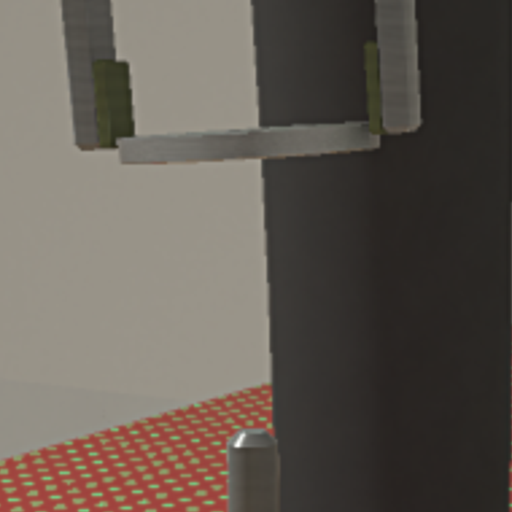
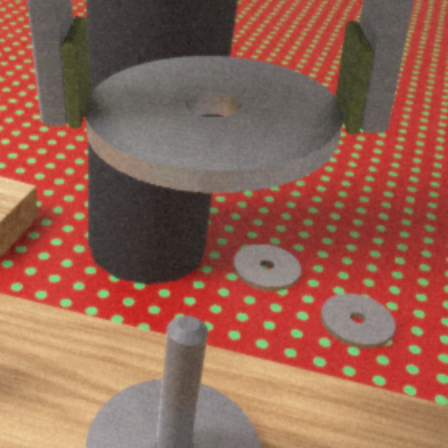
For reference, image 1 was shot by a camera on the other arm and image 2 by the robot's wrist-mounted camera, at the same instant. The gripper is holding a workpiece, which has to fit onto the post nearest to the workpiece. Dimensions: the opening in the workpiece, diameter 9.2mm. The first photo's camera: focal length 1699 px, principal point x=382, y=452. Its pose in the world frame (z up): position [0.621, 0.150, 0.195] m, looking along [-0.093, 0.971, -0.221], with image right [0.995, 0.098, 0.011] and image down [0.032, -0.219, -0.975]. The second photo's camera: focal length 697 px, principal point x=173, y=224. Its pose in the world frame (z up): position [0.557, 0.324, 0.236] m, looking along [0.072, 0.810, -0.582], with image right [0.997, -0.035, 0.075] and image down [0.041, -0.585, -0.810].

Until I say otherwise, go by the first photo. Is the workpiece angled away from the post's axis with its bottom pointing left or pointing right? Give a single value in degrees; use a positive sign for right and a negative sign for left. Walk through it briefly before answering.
Bottom at x=250, y=155
10 mm back along its center line: x=245, y=93
If it were straight, that would be at x=250, y=93
The difference has a component of 4.2 px left
At about 6.15 px/mm, that's 4.2 / 6.15 = 0.7 mm
Its top leans asin(0.7 / 10) = 4° that way, so its bottom points right
So: 4
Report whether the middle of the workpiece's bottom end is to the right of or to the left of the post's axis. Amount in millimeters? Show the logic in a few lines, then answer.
Bottom at x=250, y=155, post at x=252, y=430
Gap along the axis ≈ 46.4 mm
Pushed straight on, it lands at x=252, y=431
Its miss has a component of 0.3 px left
Scale that way ≈ 5.88 px/mm
Offset = 0.3 / 5.88 = 0.1 mm
So: 0.1 mm left
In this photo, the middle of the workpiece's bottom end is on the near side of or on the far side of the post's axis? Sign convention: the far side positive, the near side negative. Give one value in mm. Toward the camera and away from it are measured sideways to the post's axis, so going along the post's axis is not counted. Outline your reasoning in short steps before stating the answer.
The first photo: bottom at x=250, y=155, post at x=252, y=430
The second photo: bottom at x=212, y=126, post at x=188, y=323
Let g be the gap along the axis, d the offset away from the first photo's camera, and s the offset to the right in the first photo
s ≈ -0.1 mm
In the first photo it looks 45.3 mm out along the axis: 0.98 g + 0.21 d = 45.3
In the second photo it looks 33.6 mm out along the axis: 0.73 g + 0.66 d + 0.21 s = 33.6
Solving: g = 46.3 mm, d = -0.2 mm
So: -0.2
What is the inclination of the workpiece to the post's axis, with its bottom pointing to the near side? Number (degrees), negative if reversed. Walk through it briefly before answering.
If it were straight, the workpiece would be seen about 87° from end-on
It's seen about 88° from end-on
Its top leans 88 - 87 = 1° to the far side, so its bottom points to the near side
So: 1
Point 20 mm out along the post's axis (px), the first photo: x=251, y=314
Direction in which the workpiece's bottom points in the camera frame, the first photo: [0.06, 0.98, 0.21]
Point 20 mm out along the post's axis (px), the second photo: x=197, y=247
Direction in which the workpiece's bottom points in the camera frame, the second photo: [0.00, 0.82, 0.58]
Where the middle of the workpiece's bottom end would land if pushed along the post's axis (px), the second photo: x=188, y=323
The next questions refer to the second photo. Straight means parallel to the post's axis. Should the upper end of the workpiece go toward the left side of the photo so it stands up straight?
No
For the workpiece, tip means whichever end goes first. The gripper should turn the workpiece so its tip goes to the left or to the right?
So the tip goes to the left.
